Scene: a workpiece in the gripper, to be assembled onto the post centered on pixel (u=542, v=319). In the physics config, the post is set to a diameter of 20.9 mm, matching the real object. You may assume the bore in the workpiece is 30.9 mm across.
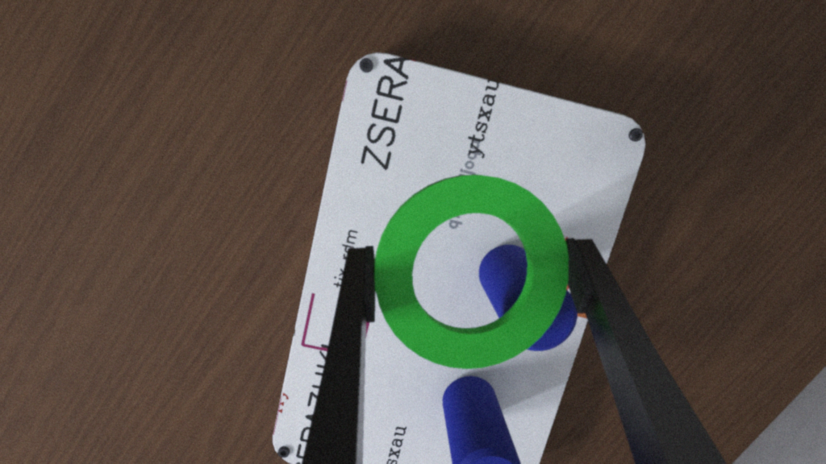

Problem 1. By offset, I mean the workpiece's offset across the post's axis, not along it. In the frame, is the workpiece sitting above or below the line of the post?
Above
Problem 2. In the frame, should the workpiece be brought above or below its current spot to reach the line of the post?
Below
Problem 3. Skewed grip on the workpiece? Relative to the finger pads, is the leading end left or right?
Left
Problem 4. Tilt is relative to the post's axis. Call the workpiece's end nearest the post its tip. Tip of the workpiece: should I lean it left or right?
Right.
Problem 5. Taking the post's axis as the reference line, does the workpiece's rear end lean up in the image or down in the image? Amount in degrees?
Up, 4°
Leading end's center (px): (469, 270)
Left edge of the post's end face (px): (510, 319)
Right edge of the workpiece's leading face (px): (561, 267)
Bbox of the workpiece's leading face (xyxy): [374, 174, 560, 361]
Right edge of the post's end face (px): (573, 318)
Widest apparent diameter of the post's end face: 64 px
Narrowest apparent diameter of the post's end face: 58 px
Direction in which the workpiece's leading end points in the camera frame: [-0.12, -0.15, 0.98]
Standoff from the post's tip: 4 mm
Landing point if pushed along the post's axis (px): (467, 266)
